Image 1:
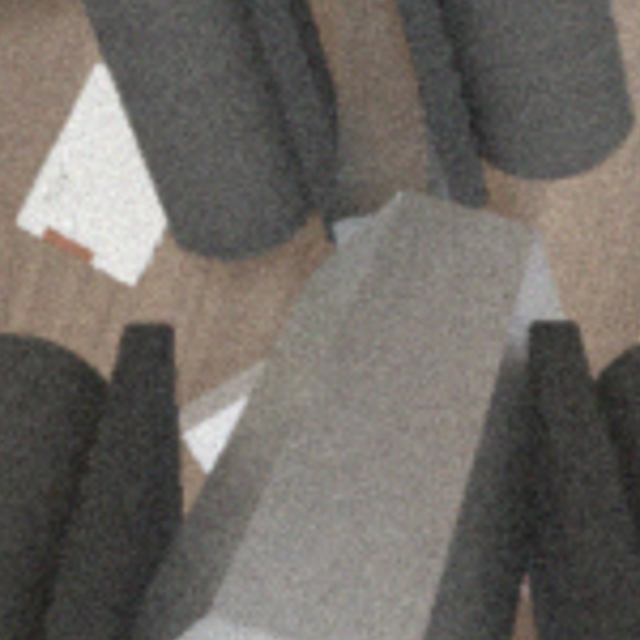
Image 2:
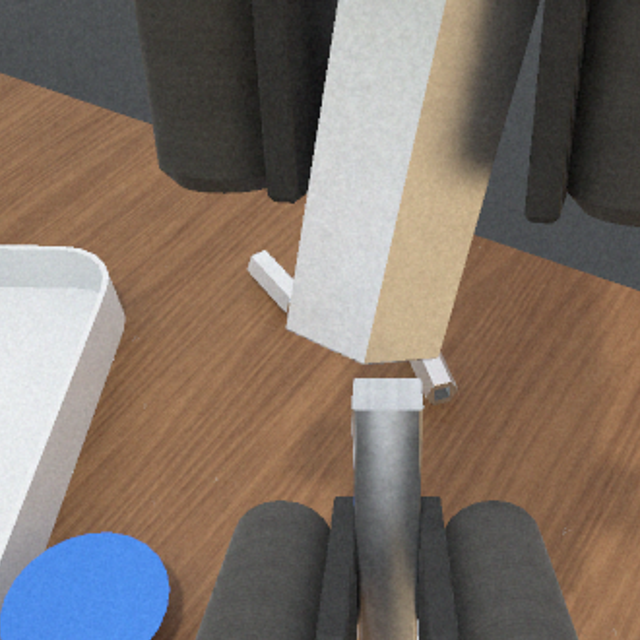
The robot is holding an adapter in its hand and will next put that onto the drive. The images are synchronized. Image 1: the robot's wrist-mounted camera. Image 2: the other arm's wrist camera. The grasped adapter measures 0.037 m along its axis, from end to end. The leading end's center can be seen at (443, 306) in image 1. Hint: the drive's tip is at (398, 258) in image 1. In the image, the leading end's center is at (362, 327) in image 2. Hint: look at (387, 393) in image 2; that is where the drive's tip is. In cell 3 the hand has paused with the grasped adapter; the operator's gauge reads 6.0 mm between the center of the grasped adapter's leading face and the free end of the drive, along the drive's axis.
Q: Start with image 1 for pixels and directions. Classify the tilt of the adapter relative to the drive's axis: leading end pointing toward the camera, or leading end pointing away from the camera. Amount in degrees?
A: toward, 1°
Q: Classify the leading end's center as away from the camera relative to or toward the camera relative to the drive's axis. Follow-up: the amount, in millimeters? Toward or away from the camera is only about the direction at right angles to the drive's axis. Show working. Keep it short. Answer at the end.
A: Image 1: leading end at (443, 306), drive at (398, 258)
Image 2: leading end at (362, 327), drive at (387, 393)
Let g be the gap along the axis, d the offset away from image 1's camera, and s the offset to the right in image 1
s ≈ 2.3 mm
In image 1 it looks 2.8 mm out along the axis: 0.42 g + 0.91 d - 0.02 s = 2.8
In image 2 it looks 5.7 mm out along the axis: 0.89 g + 0.45 d + 0.08 s = 5.7
Solving: g = 6.0 mm, d = 0.3 mm
Answer: away, 0.3 mm
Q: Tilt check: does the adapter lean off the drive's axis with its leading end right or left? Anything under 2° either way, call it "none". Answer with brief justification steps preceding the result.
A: Leading end at (443, 306)
20 mm back along its center line: (369, 511)
If it were straight, that would be at (465, 503)
The difference has a component of 96.3 px left
At about 22.13 px/mm, that's 96.3 / 22.13 = 4.4 mm
Its back end leans asin(4.4 / 20) = 13° that way, so its leading end points right
Answer: right
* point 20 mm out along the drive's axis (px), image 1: (409, 431)
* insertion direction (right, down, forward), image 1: [-0.01, -0.42, 0.91]
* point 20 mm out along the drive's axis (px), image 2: (387, 160)
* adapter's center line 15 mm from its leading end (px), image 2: (401, 150)
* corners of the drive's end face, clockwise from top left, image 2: (353, 377), (421, 378), (423, 410), (351, 410)
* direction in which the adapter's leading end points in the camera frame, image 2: [-0.23, 0.80, 0.56]
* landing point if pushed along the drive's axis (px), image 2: (363, 389)
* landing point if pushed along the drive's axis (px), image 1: (438, 261)
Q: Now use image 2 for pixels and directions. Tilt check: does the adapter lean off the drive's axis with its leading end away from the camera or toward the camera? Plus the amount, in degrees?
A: away, 1°
